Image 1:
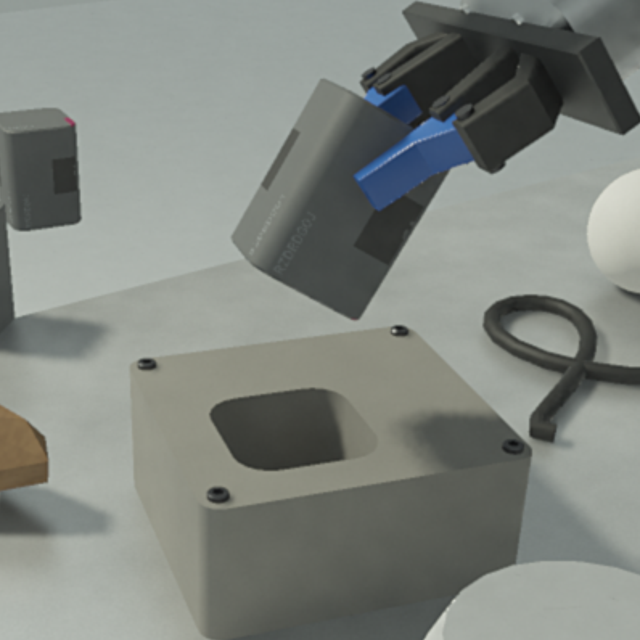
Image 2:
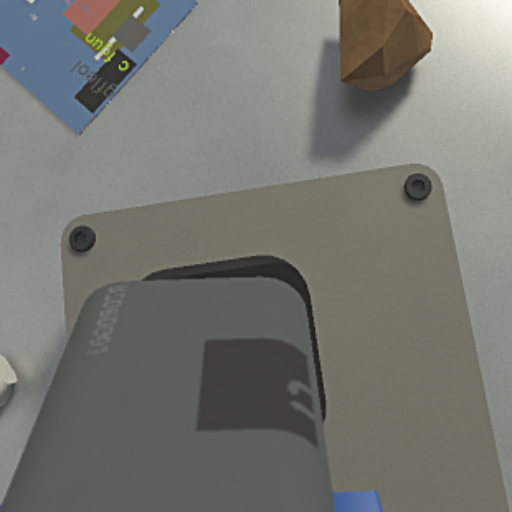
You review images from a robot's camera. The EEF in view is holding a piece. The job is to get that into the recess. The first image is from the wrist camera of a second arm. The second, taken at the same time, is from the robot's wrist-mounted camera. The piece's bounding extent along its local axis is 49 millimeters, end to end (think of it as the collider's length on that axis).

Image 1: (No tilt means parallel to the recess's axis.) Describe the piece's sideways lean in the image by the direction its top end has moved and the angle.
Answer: Right, 28°

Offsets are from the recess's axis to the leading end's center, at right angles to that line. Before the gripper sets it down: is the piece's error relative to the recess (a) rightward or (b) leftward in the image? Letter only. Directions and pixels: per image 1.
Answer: b

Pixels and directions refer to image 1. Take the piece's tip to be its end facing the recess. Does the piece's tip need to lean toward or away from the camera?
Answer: It needs to lean away from the camera.

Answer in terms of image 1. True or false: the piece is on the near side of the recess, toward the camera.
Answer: False
